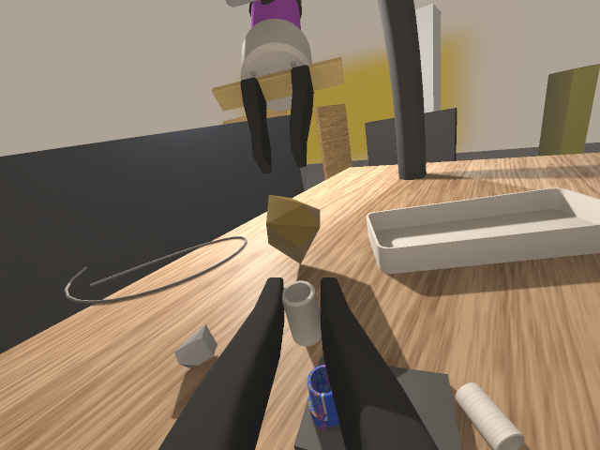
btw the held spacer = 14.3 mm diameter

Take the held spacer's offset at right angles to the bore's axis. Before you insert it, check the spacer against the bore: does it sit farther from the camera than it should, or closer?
Closer
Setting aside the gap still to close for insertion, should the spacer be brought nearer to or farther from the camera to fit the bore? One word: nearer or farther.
farther
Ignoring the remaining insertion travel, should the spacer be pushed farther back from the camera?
Yes.
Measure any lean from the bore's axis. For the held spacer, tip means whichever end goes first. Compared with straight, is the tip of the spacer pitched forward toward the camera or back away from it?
The tip is pitched back away from the camera.
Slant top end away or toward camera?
away
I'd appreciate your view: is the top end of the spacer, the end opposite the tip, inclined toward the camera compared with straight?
Yes
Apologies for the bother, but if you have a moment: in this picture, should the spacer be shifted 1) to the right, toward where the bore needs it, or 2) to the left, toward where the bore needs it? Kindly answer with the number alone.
1
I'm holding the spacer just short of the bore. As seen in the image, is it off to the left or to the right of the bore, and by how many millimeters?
To the left, 3.1 mm
